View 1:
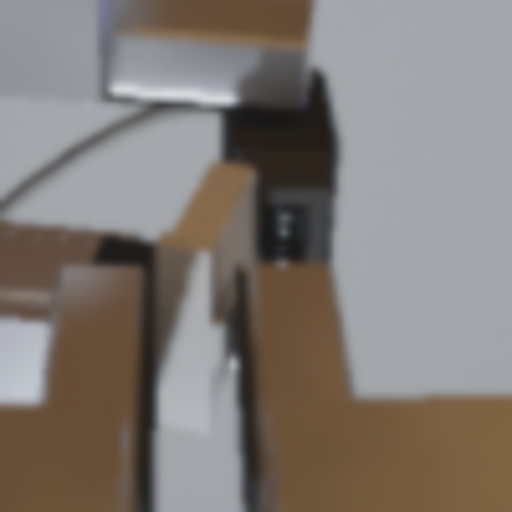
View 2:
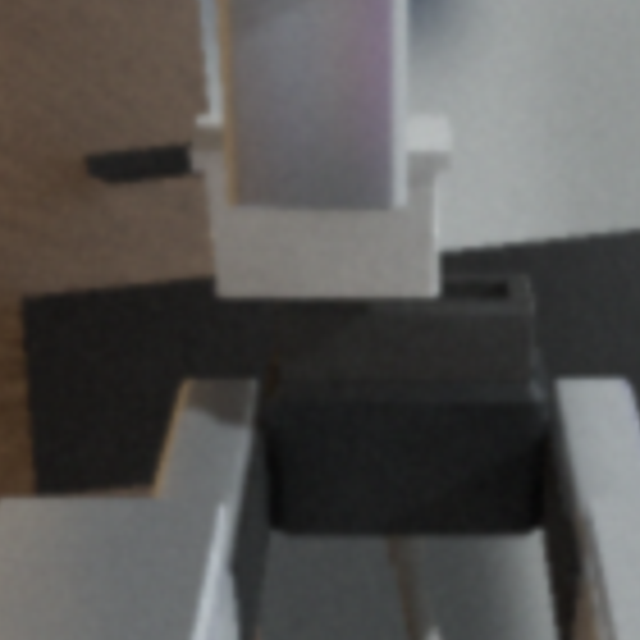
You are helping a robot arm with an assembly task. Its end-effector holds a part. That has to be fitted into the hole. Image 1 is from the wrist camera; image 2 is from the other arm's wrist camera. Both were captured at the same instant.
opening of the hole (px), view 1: (283, 281)
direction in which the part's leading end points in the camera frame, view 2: [-0.01, 0.79, 0.62]
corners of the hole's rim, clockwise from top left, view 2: (305, 280), (506, 280), (510, 300), (300, 299)
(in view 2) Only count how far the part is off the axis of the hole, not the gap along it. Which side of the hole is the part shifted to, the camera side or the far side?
The camera side, 5 mm.
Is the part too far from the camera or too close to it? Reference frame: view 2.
Too close to the camera, by 5 mm.
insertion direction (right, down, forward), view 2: [0.00, 0.94, 0.35]
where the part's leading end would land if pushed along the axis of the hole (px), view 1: (230, 226)
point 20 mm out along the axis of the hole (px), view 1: (297, 415)
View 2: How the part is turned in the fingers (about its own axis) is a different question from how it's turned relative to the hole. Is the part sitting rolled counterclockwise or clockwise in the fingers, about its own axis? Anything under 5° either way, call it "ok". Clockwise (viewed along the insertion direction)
ok
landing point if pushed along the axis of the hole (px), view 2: (328, 314)
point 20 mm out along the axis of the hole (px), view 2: (405, 80)
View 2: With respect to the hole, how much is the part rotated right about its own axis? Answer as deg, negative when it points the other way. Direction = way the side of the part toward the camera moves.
+0.5
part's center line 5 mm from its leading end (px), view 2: (326, 237)
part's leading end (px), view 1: (231, 243)
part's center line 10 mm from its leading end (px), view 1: (201, 304)
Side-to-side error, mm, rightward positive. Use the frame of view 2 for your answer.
-7 mm
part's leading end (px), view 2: (328, 282)
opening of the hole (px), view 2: (405, 290)
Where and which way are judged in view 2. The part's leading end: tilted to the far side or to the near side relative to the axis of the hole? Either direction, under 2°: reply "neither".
far side
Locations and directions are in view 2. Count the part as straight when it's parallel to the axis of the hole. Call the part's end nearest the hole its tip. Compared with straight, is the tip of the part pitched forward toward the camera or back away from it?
The tip is pitched back away from the camera.
